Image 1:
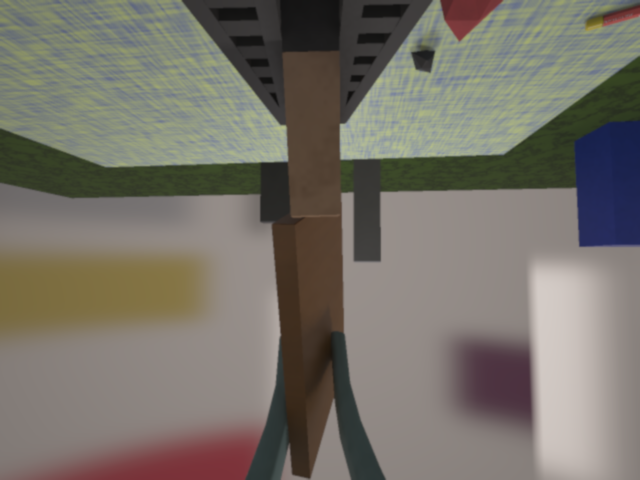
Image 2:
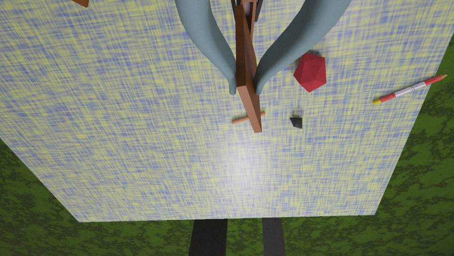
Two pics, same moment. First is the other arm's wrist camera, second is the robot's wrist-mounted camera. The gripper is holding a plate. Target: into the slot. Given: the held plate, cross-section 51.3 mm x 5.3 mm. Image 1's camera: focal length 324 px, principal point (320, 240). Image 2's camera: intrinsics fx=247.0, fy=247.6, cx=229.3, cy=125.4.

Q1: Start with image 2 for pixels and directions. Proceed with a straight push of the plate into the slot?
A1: No. Turn the plate 16° clockwise, as seen from its tail end. Then guide it straight in.
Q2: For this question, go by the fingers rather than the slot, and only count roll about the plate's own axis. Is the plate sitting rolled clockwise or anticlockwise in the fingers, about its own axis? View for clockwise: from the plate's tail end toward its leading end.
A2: Anticlockwise
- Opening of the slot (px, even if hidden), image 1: (315, 195)
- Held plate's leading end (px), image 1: (315, 202)
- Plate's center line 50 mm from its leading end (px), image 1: (321, 354)
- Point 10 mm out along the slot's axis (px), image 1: (316, 229)
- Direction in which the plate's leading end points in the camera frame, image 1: [-0.04, -0.96, -0.28]
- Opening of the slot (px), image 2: (246, 33)
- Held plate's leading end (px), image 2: (246, 35)
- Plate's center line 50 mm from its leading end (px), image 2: (249, 86)
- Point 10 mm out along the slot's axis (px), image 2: (247, 42)
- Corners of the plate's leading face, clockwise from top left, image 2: (235, 6), (242, 4), (256, 59), (250, 60)
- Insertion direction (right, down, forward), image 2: [0.01, -0.86, 0.51]
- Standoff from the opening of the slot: 2 mm
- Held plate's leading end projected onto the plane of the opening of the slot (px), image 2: (246, 33)
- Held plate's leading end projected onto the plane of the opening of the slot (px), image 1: (315, 195)
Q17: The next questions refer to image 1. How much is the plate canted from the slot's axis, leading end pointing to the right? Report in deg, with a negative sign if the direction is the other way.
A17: -1
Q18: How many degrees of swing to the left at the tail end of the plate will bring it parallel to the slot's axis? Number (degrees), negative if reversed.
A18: 1
